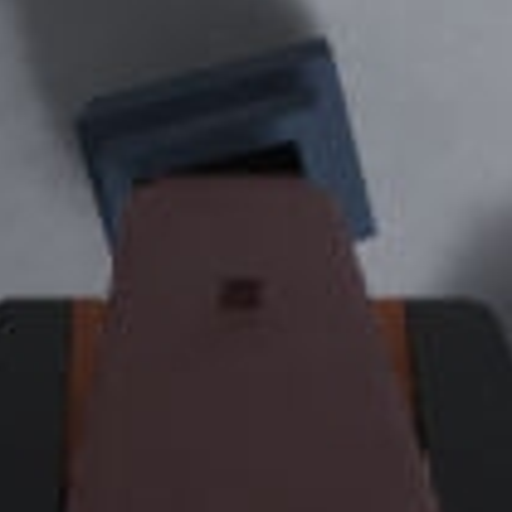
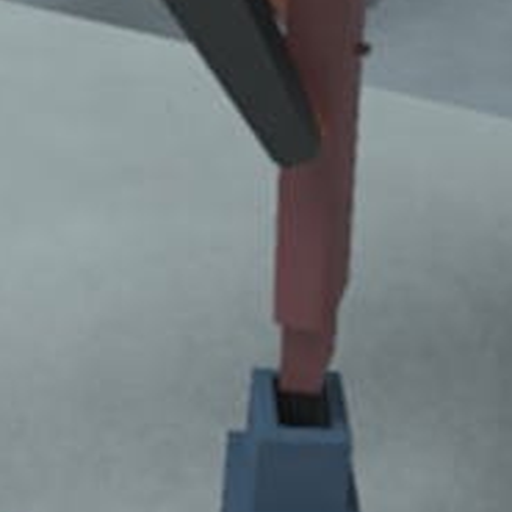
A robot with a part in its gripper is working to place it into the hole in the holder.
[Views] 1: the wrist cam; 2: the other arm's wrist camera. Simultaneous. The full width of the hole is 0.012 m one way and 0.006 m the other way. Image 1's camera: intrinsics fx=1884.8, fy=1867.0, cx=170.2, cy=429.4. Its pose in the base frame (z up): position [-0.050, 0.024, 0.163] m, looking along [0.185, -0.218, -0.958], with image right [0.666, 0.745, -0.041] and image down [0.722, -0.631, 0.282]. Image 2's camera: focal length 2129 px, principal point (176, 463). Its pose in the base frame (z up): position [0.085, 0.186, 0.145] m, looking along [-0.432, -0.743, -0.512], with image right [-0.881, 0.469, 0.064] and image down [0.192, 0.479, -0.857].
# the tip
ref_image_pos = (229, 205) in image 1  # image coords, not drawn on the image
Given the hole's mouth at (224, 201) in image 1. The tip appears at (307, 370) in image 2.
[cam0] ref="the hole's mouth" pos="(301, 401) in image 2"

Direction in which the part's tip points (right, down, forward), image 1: [0.02, -0.33, 0.94]

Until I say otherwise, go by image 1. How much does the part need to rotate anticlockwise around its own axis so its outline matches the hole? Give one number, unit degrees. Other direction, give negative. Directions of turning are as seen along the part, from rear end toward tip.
15.2

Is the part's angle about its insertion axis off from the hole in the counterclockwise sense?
No.
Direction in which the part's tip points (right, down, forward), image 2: [-0.01, 0.85, 0.52]
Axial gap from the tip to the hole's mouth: 4.4 mm

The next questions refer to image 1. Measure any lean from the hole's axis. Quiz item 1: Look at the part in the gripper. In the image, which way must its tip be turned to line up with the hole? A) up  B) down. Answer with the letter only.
B

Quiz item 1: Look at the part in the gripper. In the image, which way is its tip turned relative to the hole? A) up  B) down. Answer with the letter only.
A
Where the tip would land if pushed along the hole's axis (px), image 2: (304, 404)

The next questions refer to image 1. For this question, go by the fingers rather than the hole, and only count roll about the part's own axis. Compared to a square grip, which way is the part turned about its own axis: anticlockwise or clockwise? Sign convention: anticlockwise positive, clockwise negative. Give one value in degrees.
-0.1
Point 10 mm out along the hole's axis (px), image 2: (309, 324)
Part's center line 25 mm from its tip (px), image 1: (235, 298)

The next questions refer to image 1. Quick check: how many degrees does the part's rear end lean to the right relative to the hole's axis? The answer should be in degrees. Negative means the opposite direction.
1.4

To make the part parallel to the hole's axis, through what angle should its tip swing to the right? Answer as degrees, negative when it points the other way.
1.4

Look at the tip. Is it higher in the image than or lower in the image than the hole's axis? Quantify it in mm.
0.4 mm higher
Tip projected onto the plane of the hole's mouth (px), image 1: (230, 195)
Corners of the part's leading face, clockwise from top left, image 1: (158, 175), (302, 176), (300, 235), (158, 235)
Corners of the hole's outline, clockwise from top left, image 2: (272, 375), (323, 378), (331, 429), (278, 426)

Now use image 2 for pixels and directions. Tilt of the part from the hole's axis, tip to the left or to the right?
Right

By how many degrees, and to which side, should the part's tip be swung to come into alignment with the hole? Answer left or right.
3.0 degrees, left
